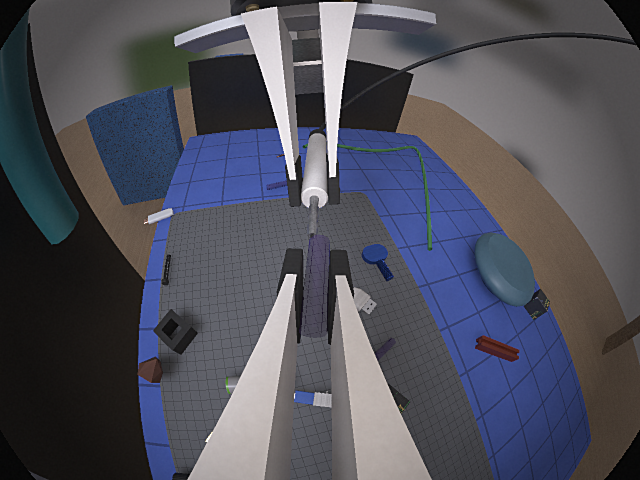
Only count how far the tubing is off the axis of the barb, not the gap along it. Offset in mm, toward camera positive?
0.9 mm
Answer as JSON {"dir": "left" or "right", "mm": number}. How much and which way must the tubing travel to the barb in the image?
{"dir": "left", "mm": 2.7}
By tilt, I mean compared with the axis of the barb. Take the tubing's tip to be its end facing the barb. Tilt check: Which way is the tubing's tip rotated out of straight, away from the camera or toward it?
The tip is rotated 2° away from the camera.
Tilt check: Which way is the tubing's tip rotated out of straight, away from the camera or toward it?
The tip is rotated 2° away from the camera.
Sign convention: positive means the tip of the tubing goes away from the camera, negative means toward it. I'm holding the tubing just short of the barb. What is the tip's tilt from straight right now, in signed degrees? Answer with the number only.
2
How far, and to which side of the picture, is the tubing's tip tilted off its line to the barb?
2° to the right
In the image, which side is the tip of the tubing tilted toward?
Right
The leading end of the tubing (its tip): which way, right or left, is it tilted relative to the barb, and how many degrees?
Right, 2°
